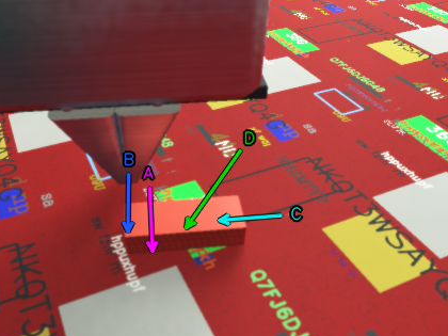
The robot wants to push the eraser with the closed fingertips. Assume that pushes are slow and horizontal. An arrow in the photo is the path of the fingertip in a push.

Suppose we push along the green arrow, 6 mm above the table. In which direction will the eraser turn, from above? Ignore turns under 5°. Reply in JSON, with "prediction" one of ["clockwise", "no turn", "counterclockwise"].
{"prediction": "clockwise"}
